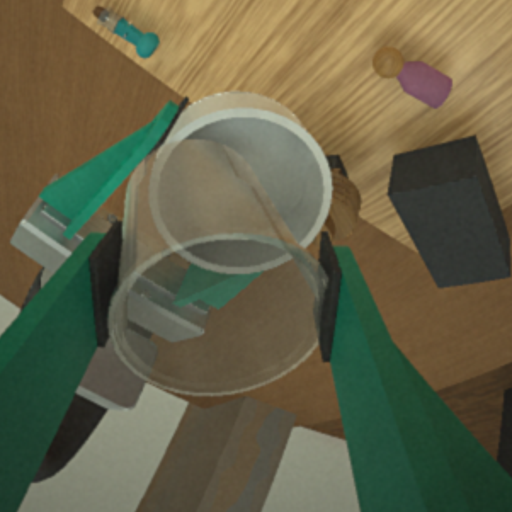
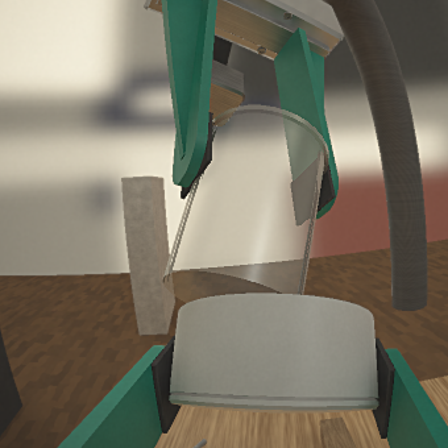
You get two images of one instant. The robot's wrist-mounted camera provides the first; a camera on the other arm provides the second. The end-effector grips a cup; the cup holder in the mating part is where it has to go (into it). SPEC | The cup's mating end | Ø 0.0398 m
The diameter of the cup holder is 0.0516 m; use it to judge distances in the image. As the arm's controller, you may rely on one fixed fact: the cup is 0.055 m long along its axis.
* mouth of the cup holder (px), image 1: (241, 197)
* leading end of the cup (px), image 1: (193, 200)
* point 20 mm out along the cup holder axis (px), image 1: (247, 226)
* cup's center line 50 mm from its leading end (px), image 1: (219, 309)
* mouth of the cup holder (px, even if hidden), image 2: (275, 324)
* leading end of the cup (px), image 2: (230, 300)
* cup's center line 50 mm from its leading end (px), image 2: (263, 164)
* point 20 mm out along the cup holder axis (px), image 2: (277, 262)
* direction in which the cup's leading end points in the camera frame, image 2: [-0.15, 0.80, -0.59]
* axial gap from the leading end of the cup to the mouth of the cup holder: 4.5 mm
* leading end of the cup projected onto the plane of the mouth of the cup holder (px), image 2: (229, 315)
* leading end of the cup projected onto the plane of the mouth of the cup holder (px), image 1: (193, 194)
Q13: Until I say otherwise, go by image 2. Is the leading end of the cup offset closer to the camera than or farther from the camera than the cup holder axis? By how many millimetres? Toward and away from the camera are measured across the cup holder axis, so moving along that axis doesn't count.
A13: closer, 6.4 mm
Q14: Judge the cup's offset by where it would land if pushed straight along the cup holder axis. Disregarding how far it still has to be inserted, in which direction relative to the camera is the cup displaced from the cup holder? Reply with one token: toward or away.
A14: toward
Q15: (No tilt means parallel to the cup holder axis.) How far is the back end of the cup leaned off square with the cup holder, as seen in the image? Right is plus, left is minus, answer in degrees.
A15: 8°
